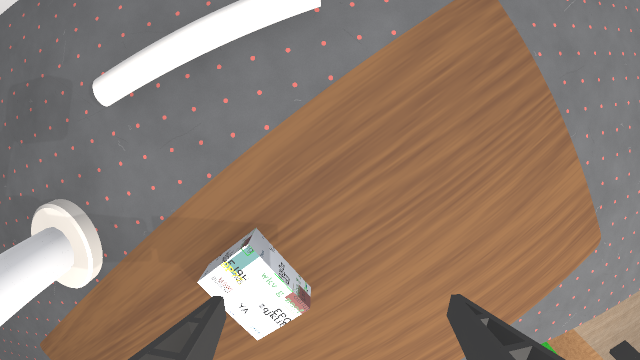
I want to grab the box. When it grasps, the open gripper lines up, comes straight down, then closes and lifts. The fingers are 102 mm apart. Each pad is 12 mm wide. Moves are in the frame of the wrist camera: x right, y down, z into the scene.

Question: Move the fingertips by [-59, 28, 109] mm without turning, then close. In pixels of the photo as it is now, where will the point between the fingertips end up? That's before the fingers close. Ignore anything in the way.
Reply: [255, 288]

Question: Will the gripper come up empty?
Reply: No.
